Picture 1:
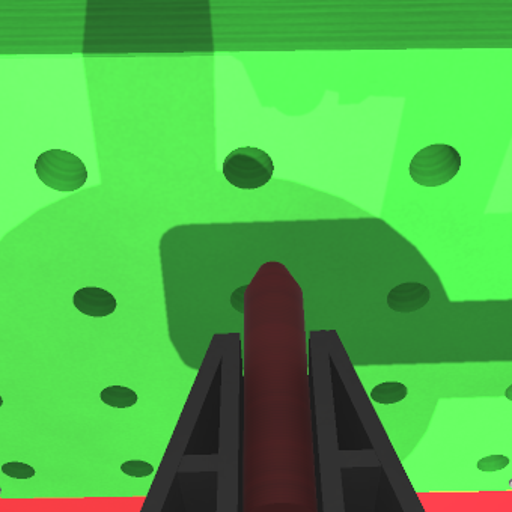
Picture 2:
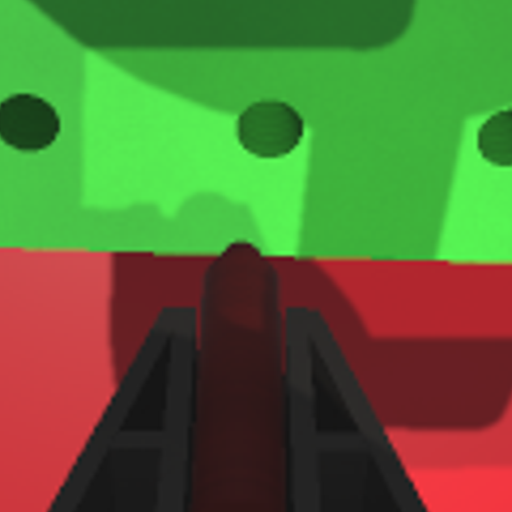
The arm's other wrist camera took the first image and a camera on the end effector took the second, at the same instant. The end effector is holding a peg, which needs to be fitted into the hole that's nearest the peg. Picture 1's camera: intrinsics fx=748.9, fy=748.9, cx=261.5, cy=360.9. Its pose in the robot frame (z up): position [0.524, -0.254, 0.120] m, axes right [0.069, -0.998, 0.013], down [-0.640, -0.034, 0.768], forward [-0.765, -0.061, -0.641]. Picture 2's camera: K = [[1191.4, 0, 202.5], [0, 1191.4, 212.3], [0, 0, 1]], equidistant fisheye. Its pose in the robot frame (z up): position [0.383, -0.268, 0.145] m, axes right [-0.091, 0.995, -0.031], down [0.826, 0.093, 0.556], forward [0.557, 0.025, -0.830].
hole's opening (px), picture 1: (248, 168)
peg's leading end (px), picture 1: (272, 272)
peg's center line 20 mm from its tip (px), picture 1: (276, 389)
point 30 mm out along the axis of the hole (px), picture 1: (248, 306)
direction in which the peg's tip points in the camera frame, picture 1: [-0.01, -0.77, 0.64]
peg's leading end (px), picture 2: (241, 257)
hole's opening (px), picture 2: (269, 129)
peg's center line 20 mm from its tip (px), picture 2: (240, 388)
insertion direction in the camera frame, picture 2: [0.03, -0.56, 0.83]
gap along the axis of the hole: 25 mm
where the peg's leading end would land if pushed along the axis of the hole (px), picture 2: (242, 136)
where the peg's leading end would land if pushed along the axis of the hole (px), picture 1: (269, 162)
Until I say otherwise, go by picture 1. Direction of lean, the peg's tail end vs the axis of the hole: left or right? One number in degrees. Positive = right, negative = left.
0
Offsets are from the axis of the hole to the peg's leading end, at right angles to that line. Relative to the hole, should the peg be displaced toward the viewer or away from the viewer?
Away from the viewer
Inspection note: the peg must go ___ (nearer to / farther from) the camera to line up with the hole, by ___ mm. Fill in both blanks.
Farther from, 1 mm
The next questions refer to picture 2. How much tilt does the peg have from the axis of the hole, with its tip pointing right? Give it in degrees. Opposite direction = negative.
0
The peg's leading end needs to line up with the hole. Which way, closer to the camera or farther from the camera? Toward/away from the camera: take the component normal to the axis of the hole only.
closer
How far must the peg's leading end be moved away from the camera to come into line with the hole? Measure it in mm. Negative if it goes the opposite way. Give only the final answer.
-1
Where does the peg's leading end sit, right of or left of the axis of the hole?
left
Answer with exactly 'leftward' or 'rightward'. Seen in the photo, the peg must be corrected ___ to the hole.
rightward
